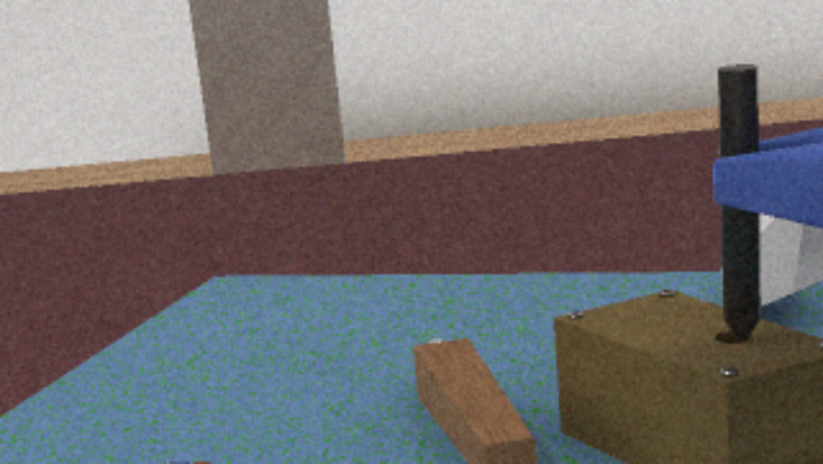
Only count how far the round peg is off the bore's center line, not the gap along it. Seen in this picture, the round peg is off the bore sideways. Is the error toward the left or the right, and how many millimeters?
Toward the right, 2.2 mm
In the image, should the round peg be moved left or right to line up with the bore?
Left
